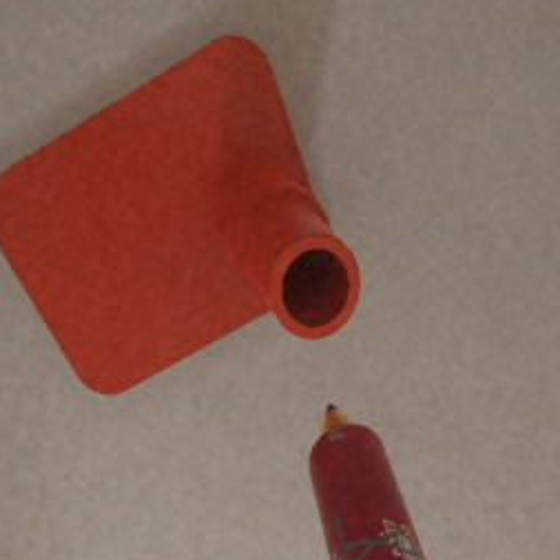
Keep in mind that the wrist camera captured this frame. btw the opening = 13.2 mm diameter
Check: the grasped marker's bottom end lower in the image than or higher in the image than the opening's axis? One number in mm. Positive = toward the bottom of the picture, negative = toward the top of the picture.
12

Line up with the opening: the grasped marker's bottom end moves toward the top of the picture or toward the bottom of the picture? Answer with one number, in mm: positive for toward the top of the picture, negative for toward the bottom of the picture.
12

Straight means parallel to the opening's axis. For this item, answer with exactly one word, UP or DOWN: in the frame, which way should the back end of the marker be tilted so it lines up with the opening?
UP

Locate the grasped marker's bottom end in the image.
(330, 407)

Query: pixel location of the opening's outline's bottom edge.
(315, 327)

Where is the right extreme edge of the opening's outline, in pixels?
(349, 287)

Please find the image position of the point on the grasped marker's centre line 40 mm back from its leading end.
(366, 528)

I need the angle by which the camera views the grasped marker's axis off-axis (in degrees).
25 degrees

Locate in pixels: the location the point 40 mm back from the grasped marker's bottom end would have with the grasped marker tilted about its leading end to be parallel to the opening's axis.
(391, 511)

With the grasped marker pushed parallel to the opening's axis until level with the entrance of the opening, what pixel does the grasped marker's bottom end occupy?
(302, 360)
